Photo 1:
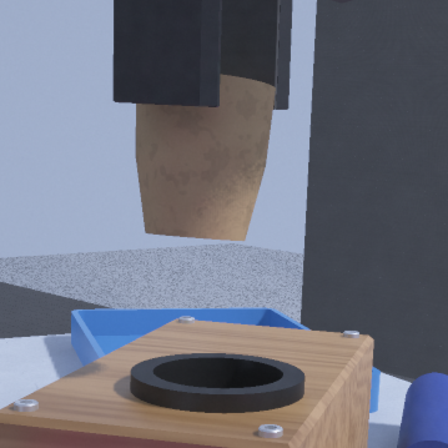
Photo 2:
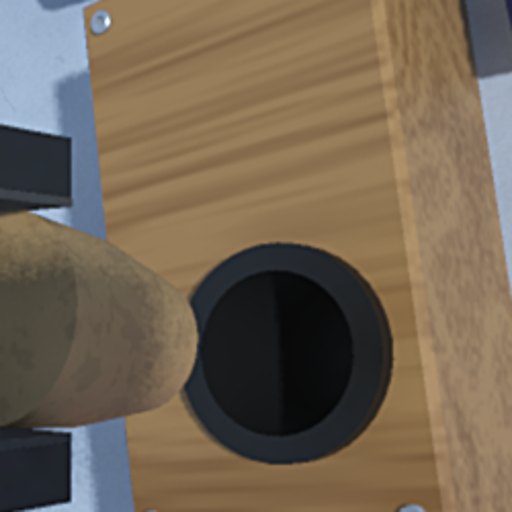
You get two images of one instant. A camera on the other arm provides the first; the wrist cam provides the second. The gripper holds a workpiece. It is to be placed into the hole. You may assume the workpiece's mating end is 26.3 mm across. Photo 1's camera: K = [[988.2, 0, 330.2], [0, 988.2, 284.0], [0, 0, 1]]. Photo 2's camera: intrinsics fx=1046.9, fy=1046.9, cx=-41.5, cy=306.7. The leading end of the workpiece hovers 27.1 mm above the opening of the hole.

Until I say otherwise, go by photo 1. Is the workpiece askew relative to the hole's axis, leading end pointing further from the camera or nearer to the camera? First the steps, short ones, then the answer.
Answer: If it were straight, the workpiece would be seen about 84° from end-on
It's seen about 89° from end-on
Its back end leans 89 - 84 = 5° further from the camera, so its leading end points nearer to the camera
Answer: nearer
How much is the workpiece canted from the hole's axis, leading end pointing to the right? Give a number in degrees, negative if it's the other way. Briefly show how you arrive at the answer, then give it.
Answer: Leading end at [195, 237]
20 mm back along its center line: [202, 138]
If it were straight, that would be at [198, 137]
The difference has a component of 3.7 px to the right
At about 5.01 px/mm, that's 3.7 / 5.01 = 0.7 mm
Its back end leans asin(0.7 / 20) = 2° that way, so its leading end points to the left
Answer: -2
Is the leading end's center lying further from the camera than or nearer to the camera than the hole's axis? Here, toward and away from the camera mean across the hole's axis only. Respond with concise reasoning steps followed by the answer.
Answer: Photo 1: leading end at [195, 237], hole at [218, 372]
Photo 2: leading end at [137, 343], hole at [273, 353]
Let g be the gap along the axis, d the offset away from photo 1's camera, and s the offset to the right in photo 1
s ≈ -5.7 mm
In photo 1 it looks 27.2 mm out along the axis: 0.97 g + 0.24 d = 27.2
In photo 2 it looks -1.0 mm across the axis (down is positive): -0.91 d - 0.42 s = -1.0
Solving: g = 27.1 mm, d = 3.7 mm
Answer: further
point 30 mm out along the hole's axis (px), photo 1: [224, 225]
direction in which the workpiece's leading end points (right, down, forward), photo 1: [-0.08, 1.00, 0.06]
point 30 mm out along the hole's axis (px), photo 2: [164, 350]
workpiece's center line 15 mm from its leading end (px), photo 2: [72, 331]
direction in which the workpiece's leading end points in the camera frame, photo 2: [0.71, 0.13, 0.69]
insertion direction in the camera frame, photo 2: [0.71, 0.04, 0.70]
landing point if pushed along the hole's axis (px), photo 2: [235, 346]
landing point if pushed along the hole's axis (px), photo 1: [191, 367]
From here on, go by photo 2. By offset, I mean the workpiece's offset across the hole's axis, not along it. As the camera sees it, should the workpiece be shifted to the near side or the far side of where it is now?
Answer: the near side
